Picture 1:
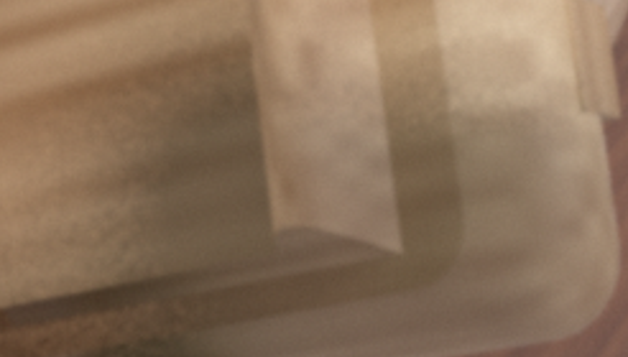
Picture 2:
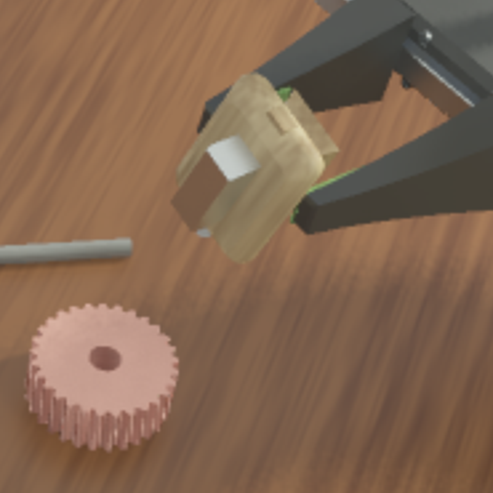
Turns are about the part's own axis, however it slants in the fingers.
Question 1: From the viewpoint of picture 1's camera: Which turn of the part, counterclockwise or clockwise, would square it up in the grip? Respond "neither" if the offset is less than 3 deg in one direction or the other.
clockwise
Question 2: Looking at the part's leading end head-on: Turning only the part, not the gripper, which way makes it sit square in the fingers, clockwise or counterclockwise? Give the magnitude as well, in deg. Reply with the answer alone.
counterclockwise, 16 deg
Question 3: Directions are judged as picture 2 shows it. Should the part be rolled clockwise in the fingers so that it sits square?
no
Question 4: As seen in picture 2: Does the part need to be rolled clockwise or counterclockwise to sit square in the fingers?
counterclockwise
